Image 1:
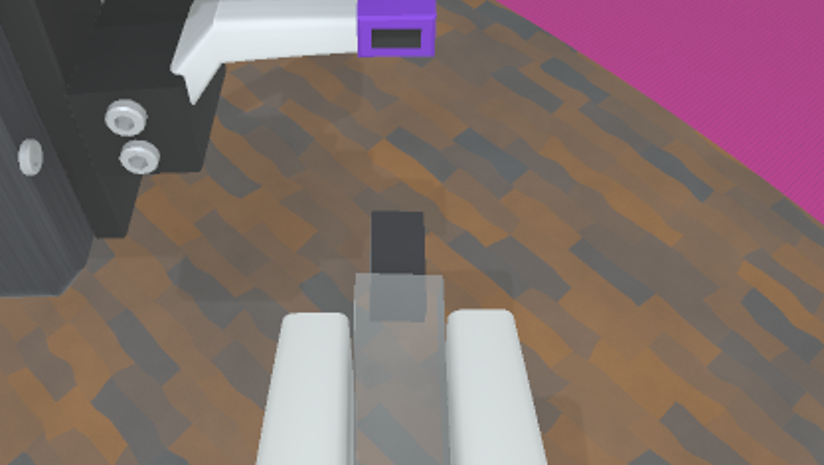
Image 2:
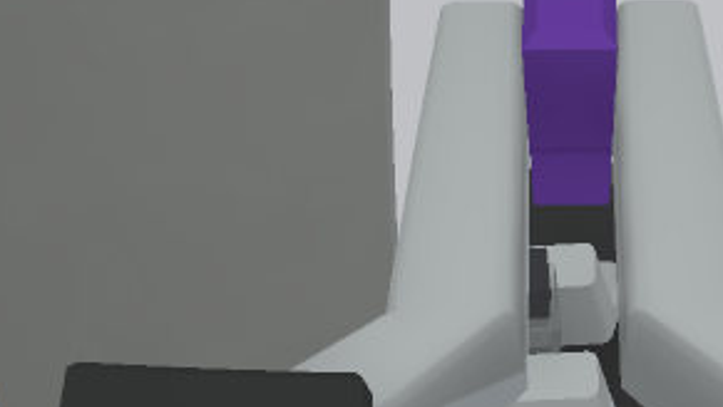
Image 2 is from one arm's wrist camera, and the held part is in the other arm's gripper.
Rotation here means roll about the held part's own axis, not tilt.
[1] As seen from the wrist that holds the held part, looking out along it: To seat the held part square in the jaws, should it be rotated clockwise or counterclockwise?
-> counterclockwise
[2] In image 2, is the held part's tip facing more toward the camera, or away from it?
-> toward
